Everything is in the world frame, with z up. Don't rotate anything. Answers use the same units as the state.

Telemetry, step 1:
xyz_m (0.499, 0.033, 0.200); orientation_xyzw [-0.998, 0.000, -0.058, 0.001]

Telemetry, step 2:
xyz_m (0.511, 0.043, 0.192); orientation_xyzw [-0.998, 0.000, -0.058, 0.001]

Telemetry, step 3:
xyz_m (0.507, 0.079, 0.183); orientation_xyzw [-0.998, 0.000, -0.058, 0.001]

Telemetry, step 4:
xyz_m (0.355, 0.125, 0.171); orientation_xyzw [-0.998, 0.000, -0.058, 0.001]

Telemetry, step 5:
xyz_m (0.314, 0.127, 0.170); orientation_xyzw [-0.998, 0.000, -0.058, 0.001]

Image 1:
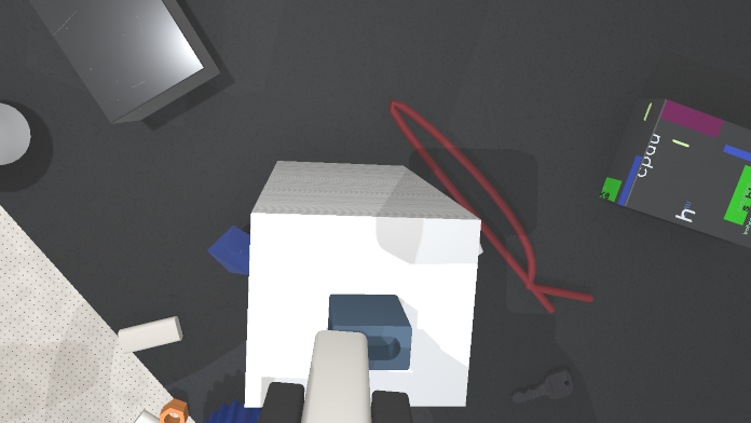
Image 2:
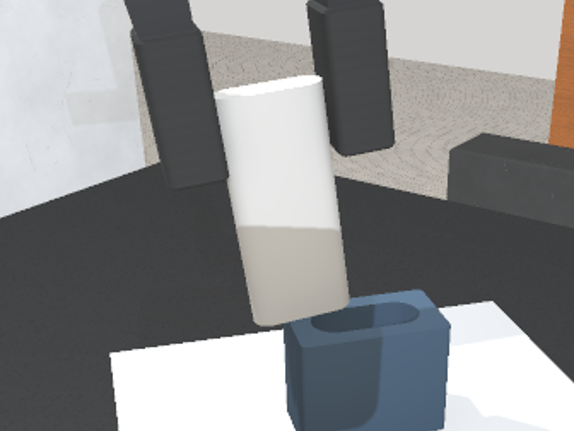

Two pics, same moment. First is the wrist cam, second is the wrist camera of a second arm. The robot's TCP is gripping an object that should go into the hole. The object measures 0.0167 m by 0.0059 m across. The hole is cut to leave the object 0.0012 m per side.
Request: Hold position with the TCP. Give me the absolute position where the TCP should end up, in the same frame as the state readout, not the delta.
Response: (0.314, 0.127, 0.170)
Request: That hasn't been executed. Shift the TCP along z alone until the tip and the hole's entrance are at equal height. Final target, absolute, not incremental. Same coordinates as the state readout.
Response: (0.314, 0.127, 0.169)
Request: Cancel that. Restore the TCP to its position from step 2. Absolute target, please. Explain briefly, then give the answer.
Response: Now at (0.314, 0.127, 0.170)
Move by (0.197, -0.084, 0.022)
x: 0.314 + 0.197 = 0.511
y: 0.127 - 0.084 = 0.043
z: 0.170 + 0.022 = 0.192
Answer: (0.511, 0.043, 0.192)
